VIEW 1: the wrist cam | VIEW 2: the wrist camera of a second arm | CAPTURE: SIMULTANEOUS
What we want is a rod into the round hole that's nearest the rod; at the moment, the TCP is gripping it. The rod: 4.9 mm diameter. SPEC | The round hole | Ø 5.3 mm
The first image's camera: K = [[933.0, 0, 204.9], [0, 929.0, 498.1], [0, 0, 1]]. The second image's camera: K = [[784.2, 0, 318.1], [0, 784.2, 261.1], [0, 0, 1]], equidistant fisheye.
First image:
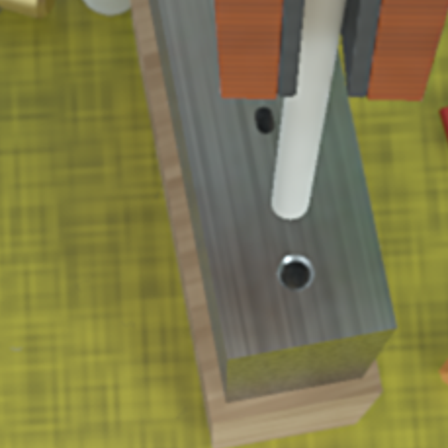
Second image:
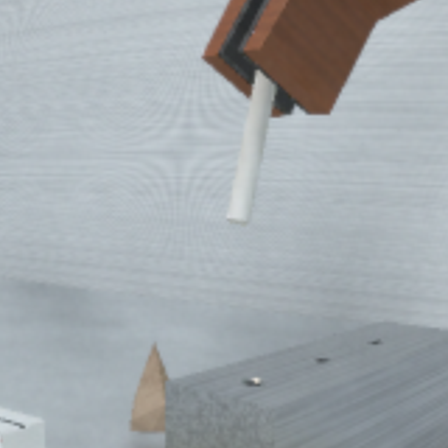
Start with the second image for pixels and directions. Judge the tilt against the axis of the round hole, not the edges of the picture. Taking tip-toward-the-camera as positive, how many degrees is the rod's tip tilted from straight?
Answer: 7 degrees
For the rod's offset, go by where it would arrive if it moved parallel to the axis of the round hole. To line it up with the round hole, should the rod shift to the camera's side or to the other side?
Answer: the camera's side
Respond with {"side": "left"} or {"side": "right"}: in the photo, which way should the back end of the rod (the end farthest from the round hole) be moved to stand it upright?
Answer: {"side": "left"}
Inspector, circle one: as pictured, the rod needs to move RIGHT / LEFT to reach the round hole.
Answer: Right
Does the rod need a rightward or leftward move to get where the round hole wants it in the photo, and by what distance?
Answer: Rightward, 4 mm
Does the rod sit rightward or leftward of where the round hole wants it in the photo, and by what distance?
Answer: Leftward, 4 mm
